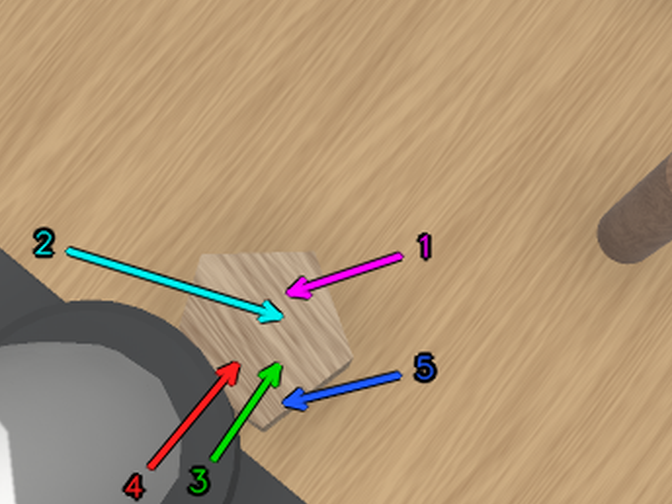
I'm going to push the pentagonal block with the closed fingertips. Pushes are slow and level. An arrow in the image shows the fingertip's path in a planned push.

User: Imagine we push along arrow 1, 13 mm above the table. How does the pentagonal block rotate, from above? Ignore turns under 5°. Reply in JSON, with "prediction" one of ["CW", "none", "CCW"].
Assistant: {"prediction": "CCW"}
